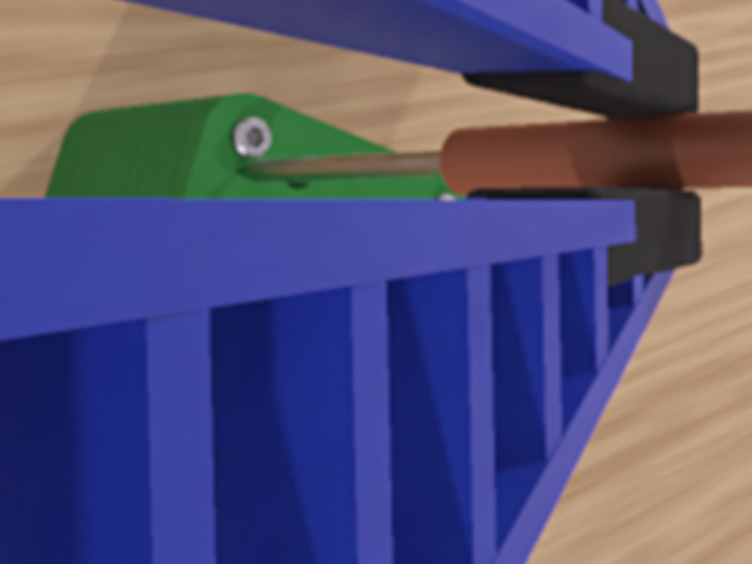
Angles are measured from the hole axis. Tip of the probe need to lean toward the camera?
No
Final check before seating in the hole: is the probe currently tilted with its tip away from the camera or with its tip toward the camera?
It is tilted with its tip 5.9° toward the camera.
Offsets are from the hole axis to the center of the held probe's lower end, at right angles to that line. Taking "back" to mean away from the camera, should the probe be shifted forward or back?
back
